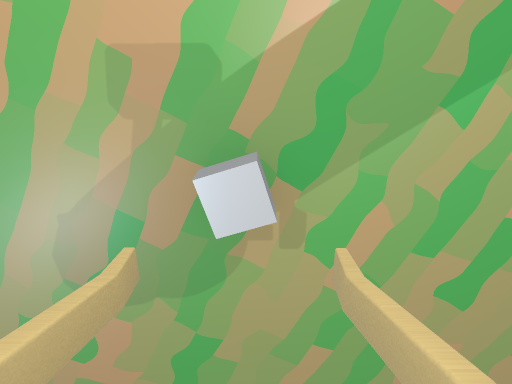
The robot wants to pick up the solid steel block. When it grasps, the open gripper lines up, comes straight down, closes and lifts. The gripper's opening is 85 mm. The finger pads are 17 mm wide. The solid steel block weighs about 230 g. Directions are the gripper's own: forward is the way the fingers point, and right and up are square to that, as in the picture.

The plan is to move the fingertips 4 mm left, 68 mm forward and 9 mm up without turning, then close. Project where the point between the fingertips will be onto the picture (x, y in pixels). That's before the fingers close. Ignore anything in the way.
(236, 190)

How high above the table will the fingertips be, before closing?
3 mm

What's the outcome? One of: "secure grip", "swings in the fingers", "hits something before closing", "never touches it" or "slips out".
secure grip
